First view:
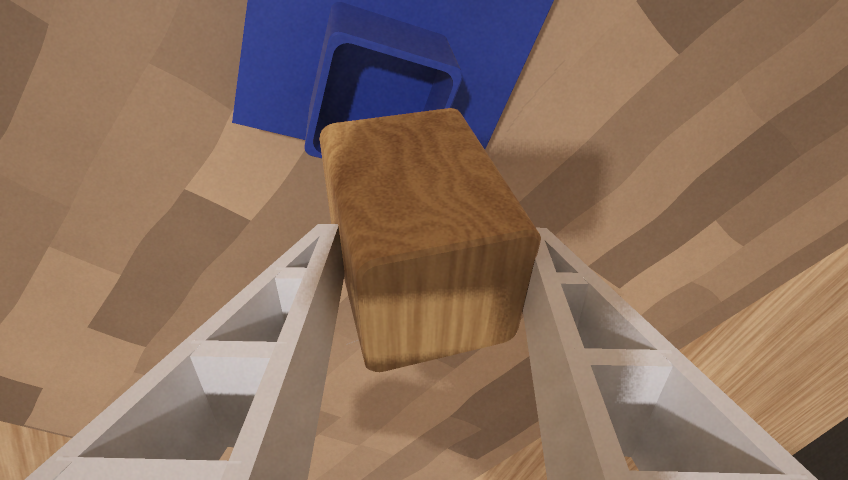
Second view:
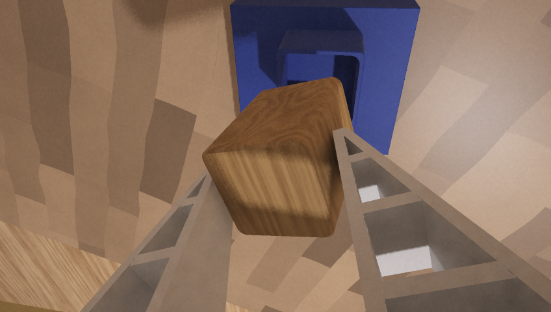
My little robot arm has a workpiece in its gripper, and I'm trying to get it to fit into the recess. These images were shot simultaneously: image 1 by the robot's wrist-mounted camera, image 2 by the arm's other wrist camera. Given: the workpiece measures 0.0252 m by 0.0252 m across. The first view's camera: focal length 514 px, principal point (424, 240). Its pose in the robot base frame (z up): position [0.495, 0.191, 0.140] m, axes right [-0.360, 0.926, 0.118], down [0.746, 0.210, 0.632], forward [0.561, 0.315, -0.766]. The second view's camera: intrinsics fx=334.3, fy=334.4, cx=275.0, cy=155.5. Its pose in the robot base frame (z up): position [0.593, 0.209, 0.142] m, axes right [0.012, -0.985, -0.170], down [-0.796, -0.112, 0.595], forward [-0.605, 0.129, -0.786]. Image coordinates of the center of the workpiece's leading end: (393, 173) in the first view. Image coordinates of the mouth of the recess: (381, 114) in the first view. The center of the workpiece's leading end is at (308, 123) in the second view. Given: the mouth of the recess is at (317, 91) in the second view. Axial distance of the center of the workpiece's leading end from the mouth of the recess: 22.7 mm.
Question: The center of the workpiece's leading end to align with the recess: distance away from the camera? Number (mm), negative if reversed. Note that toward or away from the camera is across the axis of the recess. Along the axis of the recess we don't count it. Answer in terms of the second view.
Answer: 0.5
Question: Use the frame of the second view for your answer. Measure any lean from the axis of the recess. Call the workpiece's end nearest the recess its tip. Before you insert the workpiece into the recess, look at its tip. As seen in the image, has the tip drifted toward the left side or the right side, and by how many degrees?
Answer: The right side, 11 degrees
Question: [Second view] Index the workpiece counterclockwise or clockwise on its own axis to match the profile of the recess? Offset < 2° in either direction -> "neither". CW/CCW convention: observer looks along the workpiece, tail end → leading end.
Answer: Clockwise
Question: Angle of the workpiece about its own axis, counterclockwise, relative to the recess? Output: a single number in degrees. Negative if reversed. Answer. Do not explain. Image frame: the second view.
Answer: 19
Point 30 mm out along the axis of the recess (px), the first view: (390, 191)
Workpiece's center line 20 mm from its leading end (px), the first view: (423, 247)
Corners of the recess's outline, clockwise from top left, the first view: (336, 39), (457, 75), (418, 176), (310, 151)
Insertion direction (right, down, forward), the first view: [-0.12, -0.63, 0.77]
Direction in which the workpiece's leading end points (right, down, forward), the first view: [-0.28, -0.67, 0.68]
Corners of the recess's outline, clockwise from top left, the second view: (280, 53), (360, 56), (351, 125), (281, 121)
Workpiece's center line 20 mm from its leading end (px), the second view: (286, 162)
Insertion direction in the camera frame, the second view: [0.17, -0.59, 0.79]
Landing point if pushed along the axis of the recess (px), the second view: (314, 89)
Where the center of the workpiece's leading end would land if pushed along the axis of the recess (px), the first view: (385, 118)
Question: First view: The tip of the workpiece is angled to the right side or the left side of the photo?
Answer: It is angled to the left side.
